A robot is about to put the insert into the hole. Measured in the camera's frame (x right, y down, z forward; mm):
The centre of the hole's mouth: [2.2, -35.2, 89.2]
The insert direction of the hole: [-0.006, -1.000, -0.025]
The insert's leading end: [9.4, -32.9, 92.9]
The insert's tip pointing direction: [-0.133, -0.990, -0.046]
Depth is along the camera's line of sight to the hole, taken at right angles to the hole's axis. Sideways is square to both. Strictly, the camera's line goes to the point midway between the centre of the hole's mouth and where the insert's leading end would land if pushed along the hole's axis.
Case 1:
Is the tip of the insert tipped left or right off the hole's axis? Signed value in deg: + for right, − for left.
-7

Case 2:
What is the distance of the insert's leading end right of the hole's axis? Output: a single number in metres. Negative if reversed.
+0.0068

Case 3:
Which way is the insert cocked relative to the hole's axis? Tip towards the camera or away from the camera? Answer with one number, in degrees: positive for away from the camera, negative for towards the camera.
-2

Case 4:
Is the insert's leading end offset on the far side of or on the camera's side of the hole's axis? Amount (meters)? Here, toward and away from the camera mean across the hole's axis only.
0.0041 m to the far side
